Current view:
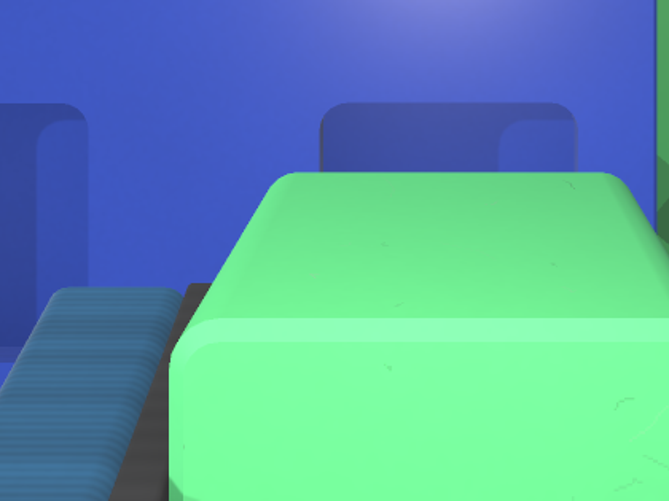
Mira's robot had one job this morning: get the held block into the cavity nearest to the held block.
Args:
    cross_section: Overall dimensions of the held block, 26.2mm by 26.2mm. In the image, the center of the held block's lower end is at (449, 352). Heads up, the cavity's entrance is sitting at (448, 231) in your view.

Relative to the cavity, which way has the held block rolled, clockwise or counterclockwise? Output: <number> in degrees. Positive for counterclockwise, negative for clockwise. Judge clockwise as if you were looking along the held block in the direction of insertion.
0

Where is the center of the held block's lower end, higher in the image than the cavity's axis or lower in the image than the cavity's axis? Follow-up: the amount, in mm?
higher, 3.0 mm
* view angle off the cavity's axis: 15 deg
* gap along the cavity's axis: 43.0 mm
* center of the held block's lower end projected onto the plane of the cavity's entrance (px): (446, 203)
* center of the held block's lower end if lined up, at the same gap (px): (452, 394)
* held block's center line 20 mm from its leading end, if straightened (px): (451, 484)
